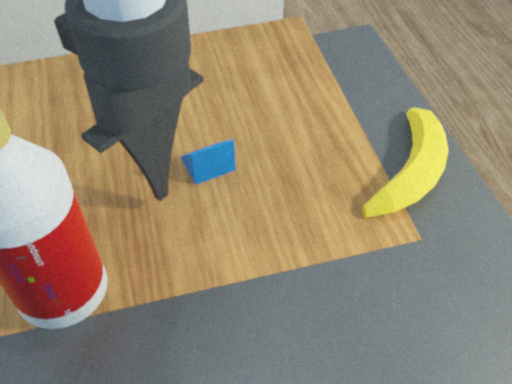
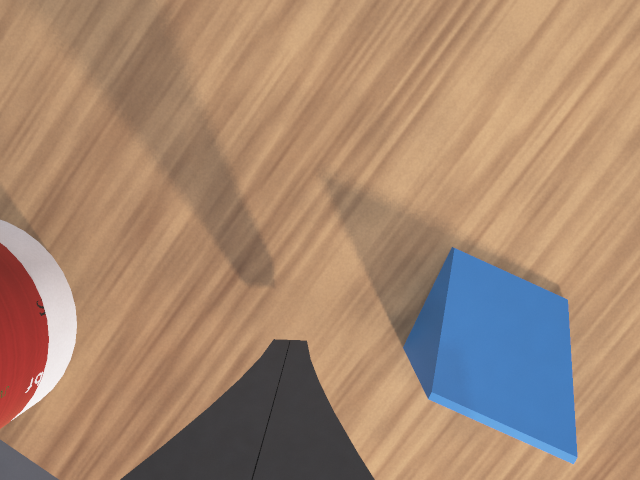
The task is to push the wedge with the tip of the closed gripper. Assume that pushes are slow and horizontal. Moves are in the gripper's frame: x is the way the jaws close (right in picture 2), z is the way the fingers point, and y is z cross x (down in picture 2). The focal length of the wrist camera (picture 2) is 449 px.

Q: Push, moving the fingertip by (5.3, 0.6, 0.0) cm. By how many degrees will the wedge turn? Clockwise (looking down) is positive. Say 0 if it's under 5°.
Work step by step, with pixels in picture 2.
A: The push goes from (290, 347) to (468, 374).
In picture 2, it goes mostly right.
The center of mass is at (489, 350).
The push's line passes below the center of mass.
Pushing right, below the center of mass, turns it counterclockwise.
Answer: -24

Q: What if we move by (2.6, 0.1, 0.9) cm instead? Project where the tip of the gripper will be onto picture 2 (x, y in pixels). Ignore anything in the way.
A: (374, 342)
